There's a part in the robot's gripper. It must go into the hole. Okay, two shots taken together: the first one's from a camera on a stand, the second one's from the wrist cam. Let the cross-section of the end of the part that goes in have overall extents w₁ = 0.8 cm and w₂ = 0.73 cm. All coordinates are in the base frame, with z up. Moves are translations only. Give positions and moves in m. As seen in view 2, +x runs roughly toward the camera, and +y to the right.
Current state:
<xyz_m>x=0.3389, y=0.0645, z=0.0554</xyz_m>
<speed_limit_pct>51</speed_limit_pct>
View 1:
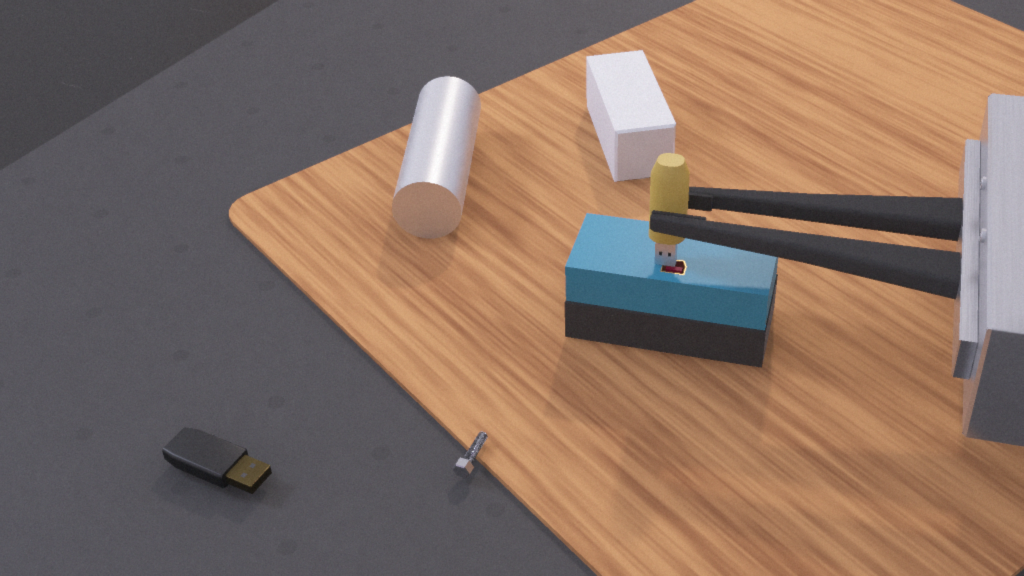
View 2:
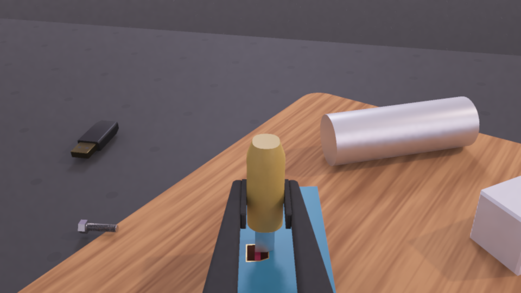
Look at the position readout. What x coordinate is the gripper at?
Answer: 0.3389 m
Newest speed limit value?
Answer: 51%
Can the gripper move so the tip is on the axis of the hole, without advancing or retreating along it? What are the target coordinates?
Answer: x=0.3425, y=0.0618, z=0.0554
